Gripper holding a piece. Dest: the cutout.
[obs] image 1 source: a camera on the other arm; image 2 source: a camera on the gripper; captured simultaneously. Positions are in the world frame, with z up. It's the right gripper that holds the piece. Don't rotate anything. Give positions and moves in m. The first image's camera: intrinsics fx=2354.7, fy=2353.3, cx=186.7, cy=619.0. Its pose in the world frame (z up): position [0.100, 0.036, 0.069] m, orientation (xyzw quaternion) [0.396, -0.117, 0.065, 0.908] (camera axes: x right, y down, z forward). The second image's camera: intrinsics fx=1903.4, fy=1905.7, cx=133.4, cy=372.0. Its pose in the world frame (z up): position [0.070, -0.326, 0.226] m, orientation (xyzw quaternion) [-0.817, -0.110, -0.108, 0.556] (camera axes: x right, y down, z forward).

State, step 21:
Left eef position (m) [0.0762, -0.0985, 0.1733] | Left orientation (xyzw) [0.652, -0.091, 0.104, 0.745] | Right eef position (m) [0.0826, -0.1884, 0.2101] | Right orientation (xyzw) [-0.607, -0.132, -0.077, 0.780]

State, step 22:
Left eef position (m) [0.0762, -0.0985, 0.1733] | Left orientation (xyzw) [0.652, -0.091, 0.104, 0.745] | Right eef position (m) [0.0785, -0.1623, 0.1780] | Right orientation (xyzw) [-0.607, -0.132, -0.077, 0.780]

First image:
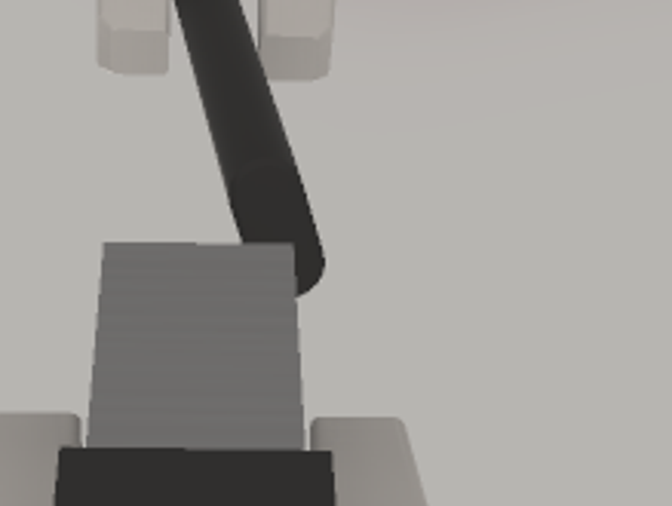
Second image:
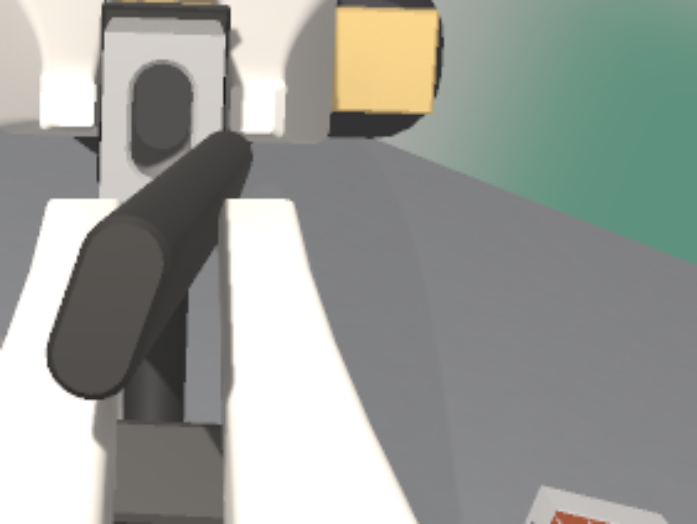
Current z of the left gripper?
0.1733
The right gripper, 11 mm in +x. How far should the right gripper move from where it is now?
[0.0110, 0.0000, 0.0000]
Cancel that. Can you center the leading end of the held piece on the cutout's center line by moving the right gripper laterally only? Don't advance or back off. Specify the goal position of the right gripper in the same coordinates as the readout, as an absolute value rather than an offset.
[0.0710, -0.1619, 0.1813]
